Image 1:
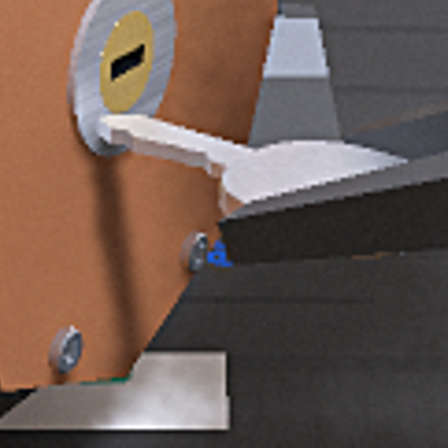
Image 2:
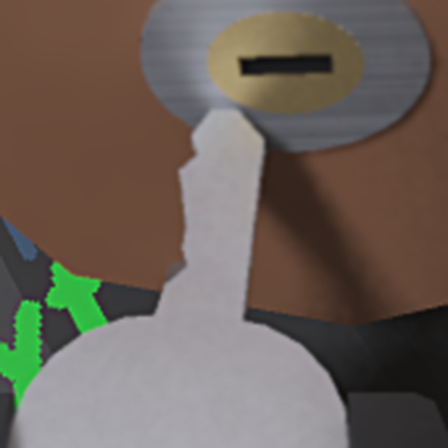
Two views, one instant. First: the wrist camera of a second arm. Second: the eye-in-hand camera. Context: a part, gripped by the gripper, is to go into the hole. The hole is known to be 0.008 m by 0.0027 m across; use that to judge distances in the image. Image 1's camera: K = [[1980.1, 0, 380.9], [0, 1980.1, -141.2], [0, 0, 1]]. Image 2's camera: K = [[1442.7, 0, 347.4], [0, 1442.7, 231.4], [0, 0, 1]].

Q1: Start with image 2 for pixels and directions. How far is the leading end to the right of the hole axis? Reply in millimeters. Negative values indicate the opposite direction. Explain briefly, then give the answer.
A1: Leading end at (225, 116), hole at (285, 64)
Gap along the axis ≈ 0.3 mm
Pushed straight in, it lands at (225, 113)
Its miss has a component of 57.7 px left
Scale that way ≈ 11.55 px/mm
Offset = 57.7 / 11.55 = 5.0 mm
Final answer: -5.0
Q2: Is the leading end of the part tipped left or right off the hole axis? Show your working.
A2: Leading end at (225, 116)
30 mm back along its center line: (183, 428)
If it were straight, that would be at (207, 423)
The difference has a component of 24.0 px left
At about 12.96 px/mm, that's 24.0 / 12.96 = 1.9 mm
Its tail end leans asin(1.9 / 30) = 4° that way, so its leading end points right
Final answer: right
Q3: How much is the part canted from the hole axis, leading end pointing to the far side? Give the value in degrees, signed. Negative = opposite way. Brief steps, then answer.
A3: Leading end at (225, 116)
30 mm back along its center line: (183, 428)
If it were straight, that would be at (207, 423)
The difference has a component of 7.1 px to the far side
At about 5.66 px/mm, that's 7.1 / 5.66 = 1.3 mm
Its tail end leans asin(1.3 / 30) = 2° that way, so its leading end points to the near side
Final answer: -2
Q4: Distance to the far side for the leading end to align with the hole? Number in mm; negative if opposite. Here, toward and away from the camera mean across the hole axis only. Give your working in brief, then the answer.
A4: Image 2: leading end at (225, 116), hole at (285, 64)
Image 1: leading end at (103, 124), hole at (127, 62)
Let g be the gap along the axis, d the offset away from image 2's camera, and s the offset to the right in image 2
s ≈ -5.0 mm
In image 2 it looks 4.7 mm out along the axis: 0.77 g + 0.64 d + 0.02 s = 4.7
In image 1 it looks 8.2 mm across the axis (down is positive): 0.96 d - 0.27 s = 8.2
Solving: g = 0.3 mm, d = 7.1 mm
Final answer: -7.1
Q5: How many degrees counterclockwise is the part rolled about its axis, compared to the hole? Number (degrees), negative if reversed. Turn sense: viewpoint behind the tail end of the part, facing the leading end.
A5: -3
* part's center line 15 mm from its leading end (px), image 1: (203, 154)
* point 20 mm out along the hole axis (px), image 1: (265, 92)
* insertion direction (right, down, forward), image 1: [-0.91, -0.15, 0.39]
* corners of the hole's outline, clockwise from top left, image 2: (236, 56), (332, 53), (333, 73), (240, 76)
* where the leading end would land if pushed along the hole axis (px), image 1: (101, 123)
